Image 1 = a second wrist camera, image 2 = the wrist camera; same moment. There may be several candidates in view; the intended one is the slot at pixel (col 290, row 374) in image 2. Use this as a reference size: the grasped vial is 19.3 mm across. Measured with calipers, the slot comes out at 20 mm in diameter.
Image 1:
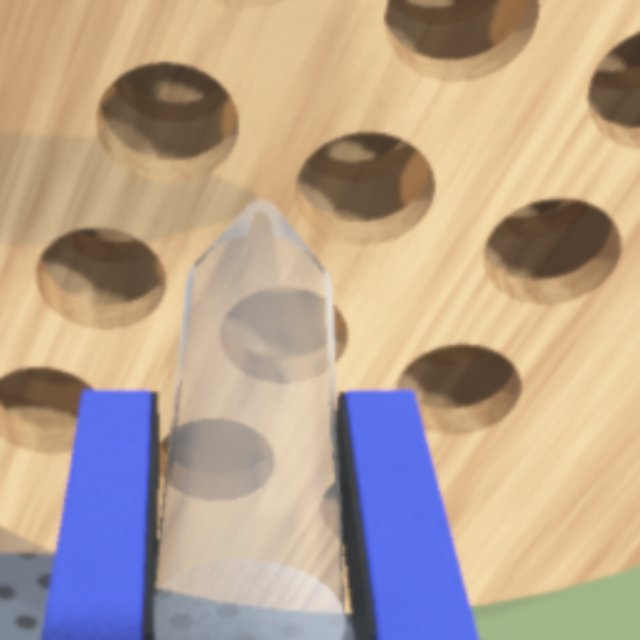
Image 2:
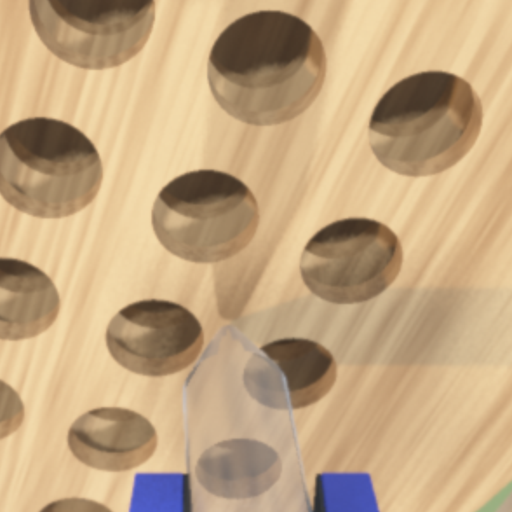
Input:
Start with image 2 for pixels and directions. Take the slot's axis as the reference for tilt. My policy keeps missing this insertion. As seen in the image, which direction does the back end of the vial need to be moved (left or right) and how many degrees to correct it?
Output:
Left, 2 degrees

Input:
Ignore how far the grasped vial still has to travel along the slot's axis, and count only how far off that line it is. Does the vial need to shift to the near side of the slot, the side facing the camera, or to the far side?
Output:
far

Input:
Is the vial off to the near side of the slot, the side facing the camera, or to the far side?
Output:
near

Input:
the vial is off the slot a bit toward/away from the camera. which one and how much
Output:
toward, 15 mm

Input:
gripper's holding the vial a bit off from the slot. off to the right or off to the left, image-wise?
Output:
to the left
